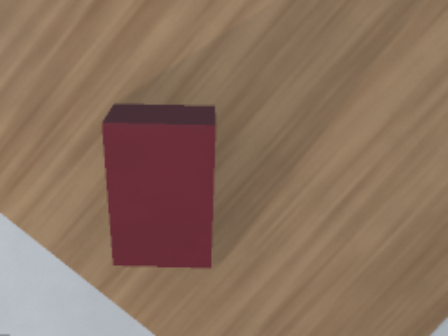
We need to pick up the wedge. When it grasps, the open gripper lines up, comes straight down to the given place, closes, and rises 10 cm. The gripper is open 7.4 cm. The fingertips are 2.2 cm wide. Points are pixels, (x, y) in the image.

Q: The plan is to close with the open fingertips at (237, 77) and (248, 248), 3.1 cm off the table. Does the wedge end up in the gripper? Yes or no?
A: No
